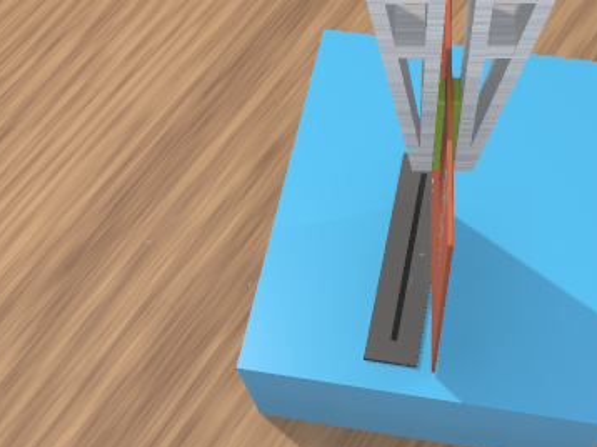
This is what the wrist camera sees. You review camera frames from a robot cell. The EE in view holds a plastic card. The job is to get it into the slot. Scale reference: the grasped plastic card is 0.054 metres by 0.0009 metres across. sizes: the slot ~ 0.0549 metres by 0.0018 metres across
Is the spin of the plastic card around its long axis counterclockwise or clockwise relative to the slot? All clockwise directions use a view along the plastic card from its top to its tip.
counterclockwise

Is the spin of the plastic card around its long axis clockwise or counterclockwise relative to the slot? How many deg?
counterclockwise, 9°

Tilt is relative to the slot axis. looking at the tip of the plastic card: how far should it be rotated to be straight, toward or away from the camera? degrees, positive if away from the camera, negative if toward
-9°

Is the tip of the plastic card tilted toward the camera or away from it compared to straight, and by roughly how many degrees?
Away from the camera, 9°

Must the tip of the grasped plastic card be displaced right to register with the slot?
no

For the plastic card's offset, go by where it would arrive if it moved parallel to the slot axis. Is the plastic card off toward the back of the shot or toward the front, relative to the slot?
Toward the front

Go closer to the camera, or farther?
Farther.
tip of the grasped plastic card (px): (432, 276)
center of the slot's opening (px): (409, 253)
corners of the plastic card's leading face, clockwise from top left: (430, 189), (434, 188), (434, 368), (431, 368)
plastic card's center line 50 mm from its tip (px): (440, 190)
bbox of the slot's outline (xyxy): [390, 174, 427, 339]
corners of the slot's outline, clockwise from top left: (420, 174), (427, 175), (397, 339), (390, 338)
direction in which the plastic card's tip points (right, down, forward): [0.04, 0.19, 0.98]
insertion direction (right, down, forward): [0.02, 0.34, 0.94]
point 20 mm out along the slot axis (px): (411, 212)
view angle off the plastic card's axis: 20°
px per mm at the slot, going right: 3.5
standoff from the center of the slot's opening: 4 mm
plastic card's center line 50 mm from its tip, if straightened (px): (445, 156)
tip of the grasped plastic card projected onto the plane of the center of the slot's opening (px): (431, 284)
